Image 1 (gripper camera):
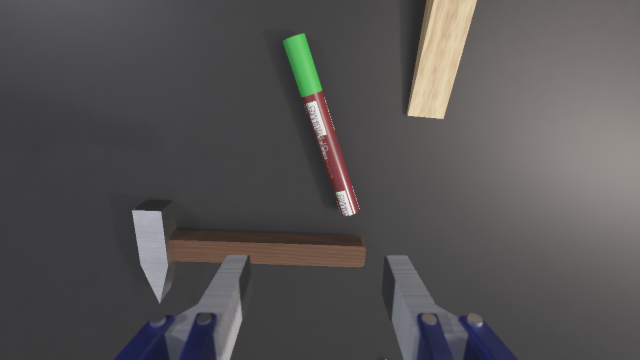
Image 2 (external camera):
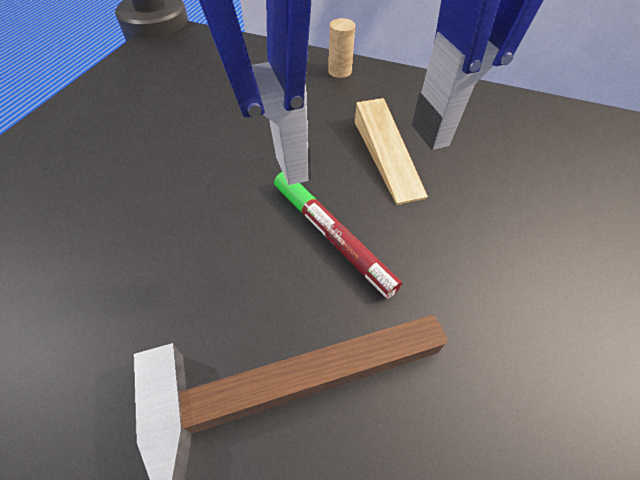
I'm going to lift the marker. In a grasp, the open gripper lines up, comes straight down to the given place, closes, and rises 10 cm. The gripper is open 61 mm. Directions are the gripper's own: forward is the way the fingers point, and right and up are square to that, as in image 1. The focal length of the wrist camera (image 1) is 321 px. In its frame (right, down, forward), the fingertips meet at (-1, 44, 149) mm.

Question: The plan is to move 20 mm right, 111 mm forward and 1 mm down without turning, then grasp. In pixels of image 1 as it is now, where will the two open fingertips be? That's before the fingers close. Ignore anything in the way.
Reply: (304, 191) and (380, 191)

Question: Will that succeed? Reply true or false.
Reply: false

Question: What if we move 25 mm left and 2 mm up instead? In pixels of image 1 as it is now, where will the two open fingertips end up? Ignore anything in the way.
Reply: (195, 269) and (328, 269)

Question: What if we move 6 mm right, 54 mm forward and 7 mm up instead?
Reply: (277, 212) and (376, 212)
